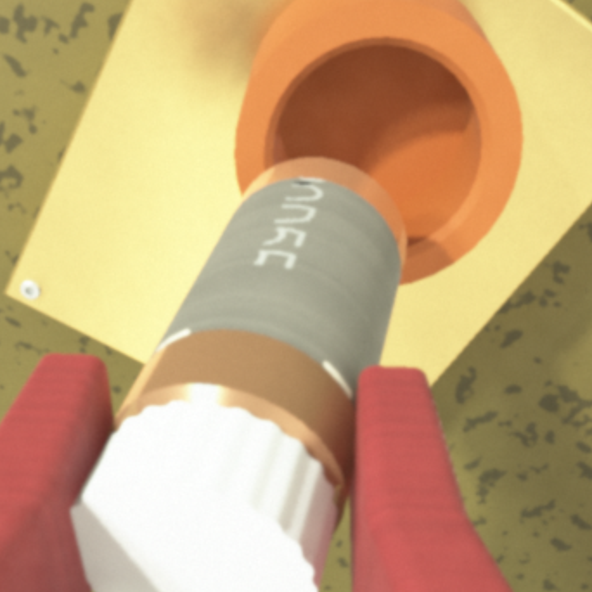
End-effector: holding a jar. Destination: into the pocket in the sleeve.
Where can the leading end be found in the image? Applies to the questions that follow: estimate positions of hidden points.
(321, 236)
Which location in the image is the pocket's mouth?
(376, 160)
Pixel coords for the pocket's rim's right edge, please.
(482, 152)
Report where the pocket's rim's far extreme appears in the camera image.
(378, 256)
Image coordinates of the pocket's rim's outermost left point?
(272, 167)
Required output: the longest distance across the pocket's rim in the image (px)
215 px
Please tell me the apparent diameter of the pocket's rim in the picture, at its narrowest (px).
204 px
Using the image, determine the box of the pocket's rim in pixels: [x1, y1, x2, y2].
[273, 47, 482, 256]
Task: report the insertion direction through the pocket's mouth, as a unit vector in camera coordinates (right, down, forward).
[0.04, -0.63, 0.78]
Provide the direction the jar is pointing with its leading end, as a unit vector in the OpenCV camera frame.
[0.22, -0.67, 0.71]
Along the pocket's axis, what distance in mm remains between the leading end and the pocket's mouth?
13.3 mm
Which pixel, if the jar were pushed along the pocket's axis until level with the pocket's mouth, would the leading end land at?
(321, 206)
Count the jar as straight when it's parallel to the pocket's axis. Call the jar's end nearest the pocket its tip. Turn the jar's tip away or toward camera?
away
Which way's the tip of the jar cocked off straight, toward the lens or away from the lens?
Toward
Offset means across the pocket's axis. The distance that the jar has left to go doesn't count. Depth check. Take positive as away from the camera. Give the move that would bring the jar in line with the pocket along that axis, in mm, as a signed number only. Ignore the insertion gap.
-8.0
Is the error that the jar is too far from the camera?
Yes
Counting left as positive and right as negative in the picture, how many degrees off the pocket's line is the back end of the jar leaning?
11°
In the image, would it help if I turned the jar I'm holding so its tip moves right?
No
